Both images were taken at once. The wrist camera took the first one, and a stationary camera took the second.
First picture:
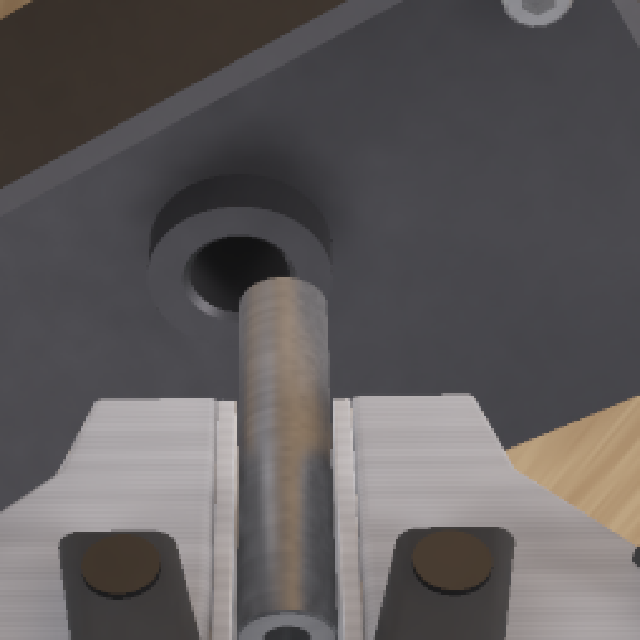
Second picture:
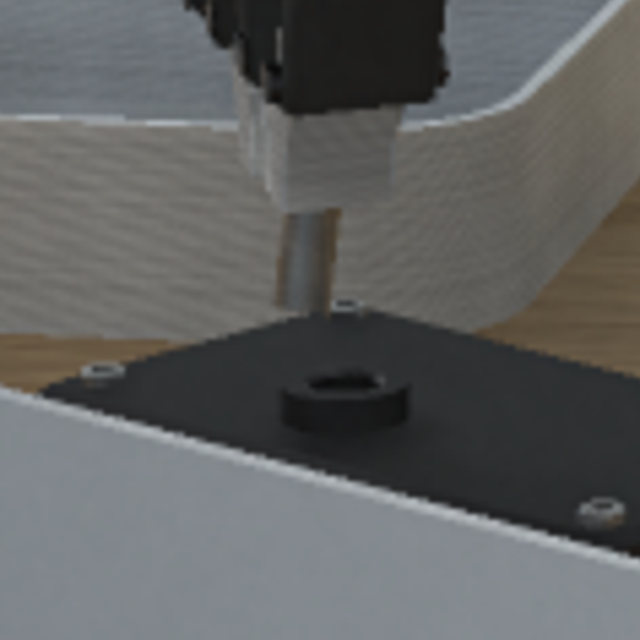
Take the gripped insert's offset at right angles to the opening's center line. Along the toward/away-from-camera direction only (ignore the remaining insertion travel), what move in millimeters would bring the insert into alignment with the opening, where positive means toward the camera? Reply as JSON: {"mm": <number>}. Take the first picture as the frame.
{"mm": -4.4}
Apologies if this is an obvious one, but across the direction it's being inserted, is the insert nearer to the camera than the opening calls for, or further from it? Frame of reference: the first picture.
nearer
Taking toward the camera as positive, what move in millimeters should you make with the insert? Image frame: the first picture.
-4.4 mm
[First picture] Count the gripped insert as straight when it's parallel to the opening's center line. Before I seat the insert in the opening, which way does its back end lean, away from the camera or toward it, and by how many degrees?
Away from the camera, by 7 degrees.
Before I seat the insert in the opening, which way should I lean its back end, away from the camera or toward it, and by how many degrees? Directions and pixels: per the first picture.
Toward the camera, by 7 degrees.
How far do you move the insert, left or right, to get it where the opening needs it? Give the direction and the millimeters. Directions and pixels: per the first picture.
3.3 mm left
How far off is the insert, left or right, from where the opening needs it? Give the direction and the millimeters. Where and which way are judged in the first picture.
3.3 mm right
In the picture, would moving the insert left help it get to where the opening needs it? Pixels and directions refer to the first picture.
Yes
